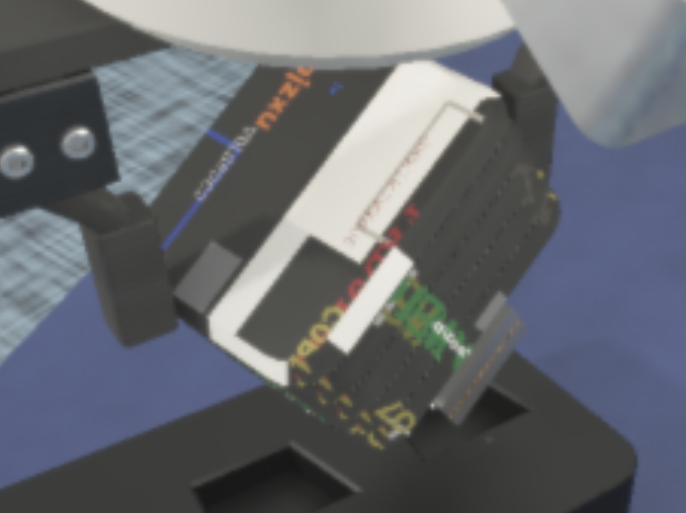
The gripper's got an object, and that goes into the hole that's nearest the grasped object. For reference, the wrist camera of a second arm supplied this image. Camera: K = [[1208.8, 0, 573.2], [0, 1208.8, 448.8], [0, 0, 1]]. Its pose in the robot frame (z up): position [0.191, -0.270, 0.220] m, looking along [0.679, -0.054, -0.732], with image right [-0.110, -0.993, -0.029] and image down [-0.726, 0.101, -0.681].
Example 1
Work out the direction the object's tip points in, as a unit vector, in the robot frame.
[0.34, -0.29, -0.89]
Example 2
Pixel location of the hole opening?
[451, 408]
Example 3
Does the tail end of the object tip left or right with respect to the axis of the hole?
left
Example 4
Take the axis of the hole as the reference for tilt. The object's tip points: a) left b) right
b
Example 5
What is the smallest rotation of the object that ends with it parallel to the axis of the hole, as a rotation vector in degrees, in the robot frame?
[25, 25, 1]
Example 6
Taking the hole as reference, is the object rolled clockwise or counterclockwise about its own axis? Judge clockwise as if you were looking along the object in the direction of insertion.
counterclockwise
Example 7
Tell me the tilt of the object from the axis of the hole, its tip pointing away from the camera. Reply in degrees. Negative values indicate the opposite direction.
28
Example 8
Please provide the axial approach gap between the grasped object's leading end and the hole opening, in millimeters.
15.9
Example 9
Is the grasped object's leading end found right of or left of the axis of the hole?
right
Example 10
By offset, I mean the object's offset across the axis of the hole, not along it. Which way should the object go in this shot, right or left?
It should go left.
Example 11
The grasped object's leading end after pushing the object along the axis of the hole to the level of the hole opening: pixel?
[463, 417]
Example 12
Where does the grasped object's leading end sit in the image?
[465, 360]
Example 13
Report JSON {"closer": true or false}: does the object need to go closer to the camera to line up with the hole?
{"closer": false}
